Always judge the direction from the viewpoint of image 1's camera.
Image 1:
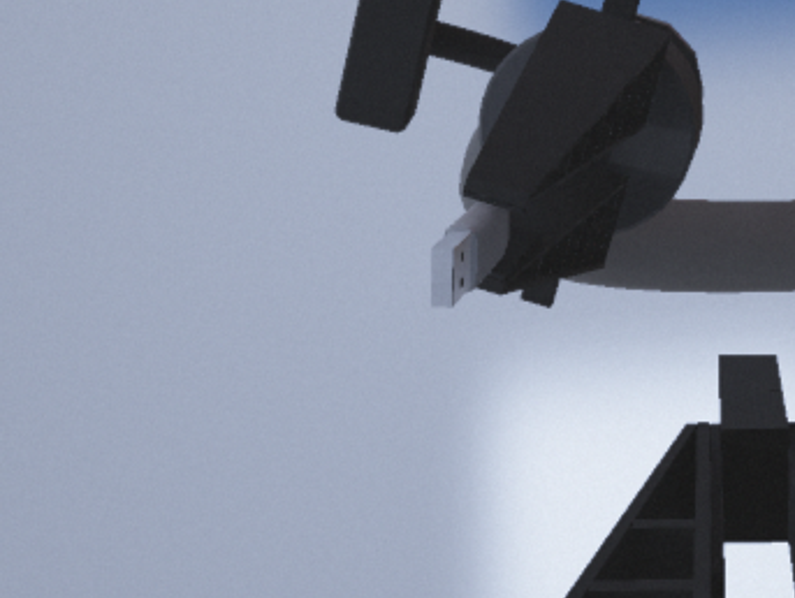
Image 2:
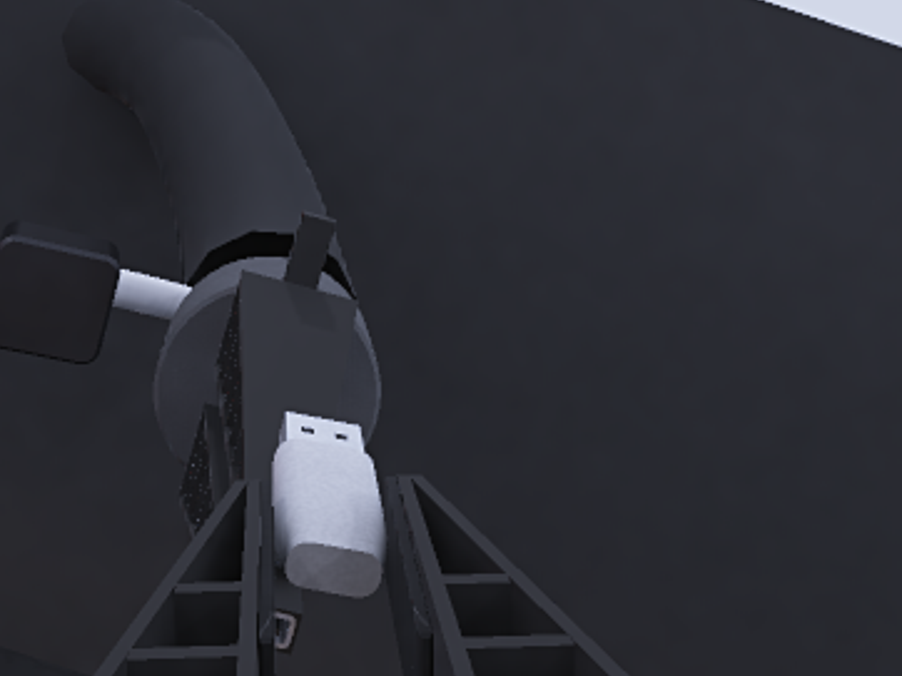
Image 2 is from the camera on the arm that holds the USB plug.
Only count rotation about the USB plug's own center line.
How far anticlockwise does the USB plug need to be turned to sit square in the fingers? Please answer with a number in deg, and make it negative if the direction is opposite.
-13
